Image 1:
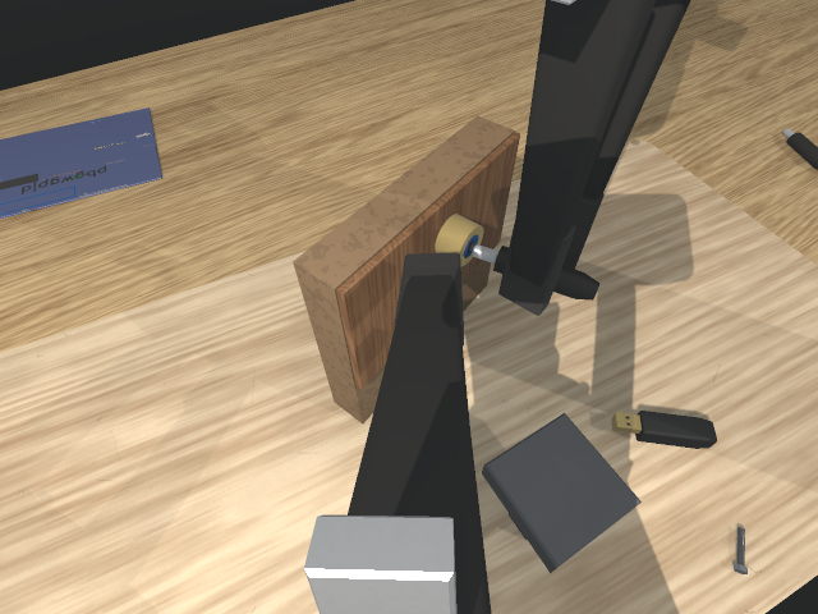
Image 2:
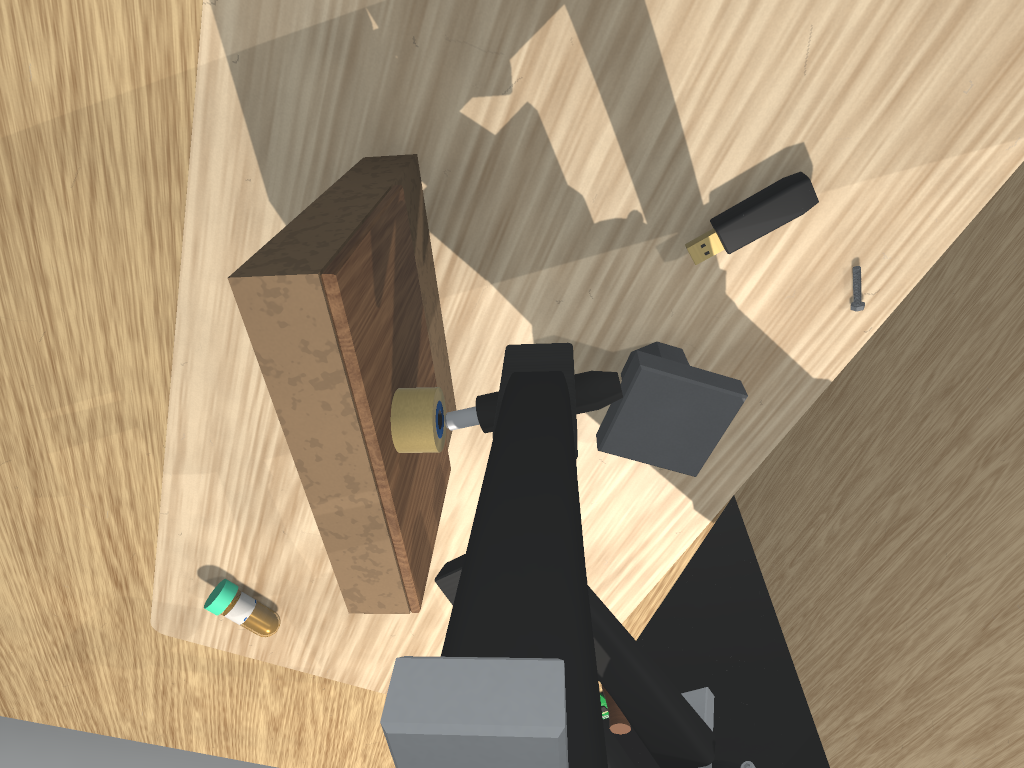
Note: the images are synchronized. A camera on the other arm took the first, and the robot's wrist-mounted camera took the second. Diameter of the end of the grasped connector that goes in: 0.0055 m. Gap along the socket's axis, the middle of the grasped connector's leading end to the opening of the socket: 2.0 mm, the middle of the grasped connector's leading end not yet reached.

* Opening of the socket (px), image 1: [471, 246]
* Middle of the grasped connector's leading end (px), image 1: [473, 249]
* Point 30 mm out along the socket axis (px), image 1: [533, 279]
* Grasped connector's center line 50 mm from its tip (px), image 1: [591, 290]
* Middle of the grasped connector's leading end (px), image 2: [446, 422]
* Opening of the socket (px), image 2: [439, 419]
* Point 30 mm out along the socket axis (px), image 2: [541, 417]
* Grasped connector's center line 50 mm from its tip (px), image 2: [613, 386]
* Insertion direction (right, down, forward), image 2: [-1.00, 0.03, 0.09]
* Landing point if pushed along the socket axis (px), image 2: [440, 422]
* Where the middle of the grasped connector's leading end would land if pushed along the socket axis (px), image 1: [469, 247]

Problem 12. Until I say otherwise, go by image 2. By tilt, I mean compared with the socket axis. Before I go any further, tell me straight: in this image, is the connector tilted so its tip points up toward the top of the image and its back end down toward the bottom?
No

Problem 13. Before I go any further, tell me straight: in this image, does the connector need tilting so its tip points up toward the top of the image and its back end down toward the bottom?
Yes

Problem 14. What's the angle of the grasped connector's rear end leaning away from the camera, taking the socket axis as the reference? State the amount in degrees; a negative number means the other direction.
-7

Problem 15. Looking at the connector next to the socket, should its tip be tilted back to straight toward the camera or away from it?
Its tip should be tilted back toward the camera.
